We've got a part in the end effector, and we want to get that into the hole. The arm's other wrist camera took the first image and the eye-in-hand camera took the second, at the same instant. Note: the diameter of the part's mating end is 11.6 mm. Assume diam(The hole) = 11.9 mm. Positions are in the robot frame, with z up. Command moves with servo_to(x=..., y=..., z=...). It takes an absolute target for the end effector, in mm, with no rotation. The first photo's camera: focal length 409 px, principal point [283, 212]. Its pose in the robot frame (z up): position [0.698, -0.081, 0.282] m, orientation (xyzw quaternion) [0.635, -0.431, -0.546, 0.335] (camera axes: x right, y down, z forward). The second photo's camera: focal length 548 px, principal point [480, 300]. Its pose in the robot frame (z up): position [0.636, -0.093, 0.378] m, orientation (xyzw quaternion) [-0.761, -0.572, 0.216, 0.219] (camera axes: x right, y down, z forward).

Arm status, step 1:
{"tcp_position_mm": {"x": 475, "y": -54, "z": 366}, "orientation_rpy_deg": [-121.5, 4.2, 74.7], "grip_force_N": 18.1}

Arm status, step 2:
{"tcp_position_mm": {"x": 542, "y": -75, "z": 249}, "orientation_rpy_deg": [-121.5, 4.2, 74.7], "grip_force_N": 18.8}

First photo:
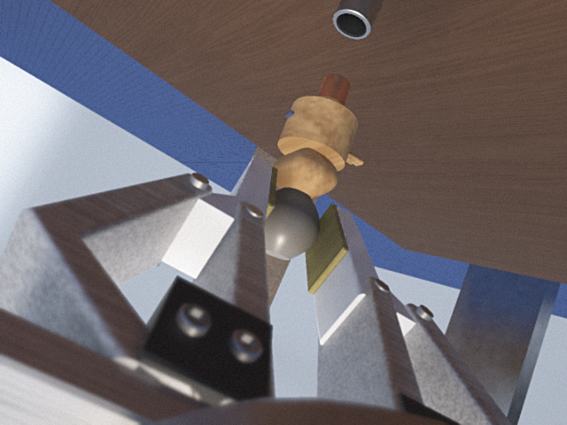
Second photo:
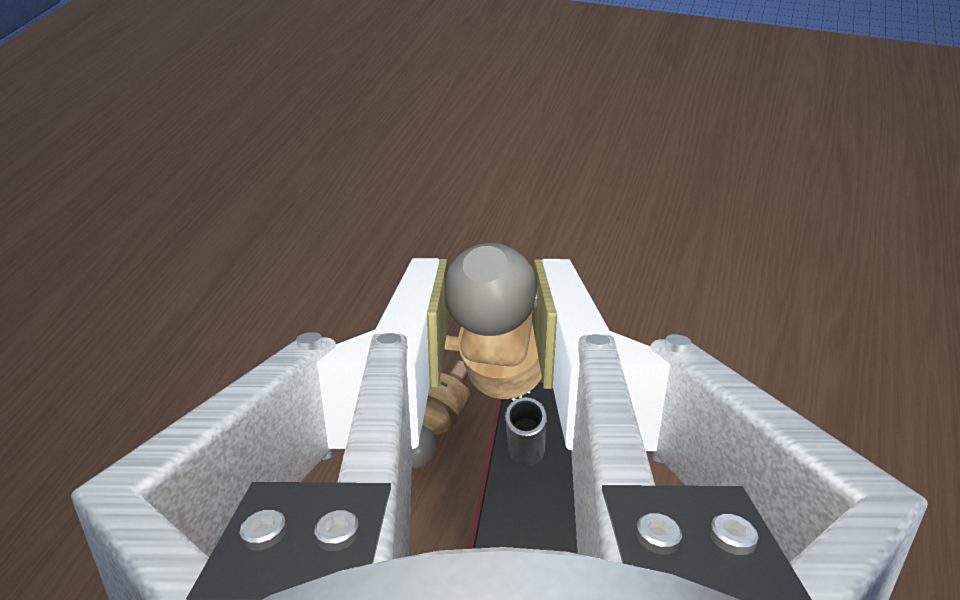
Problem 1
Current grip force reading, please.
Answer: 18.8 N
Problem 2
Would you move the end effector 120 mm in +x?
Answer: servo_to(x=662, y=-75, z=249)
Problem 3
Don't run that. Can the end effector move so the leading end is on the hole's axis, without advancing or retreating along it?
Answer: servo_to(x=548, y=-71, z=249)
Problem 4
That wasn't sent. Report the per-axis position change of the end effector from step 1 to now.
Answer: {"x": 67, "y": -21, "z": -117}
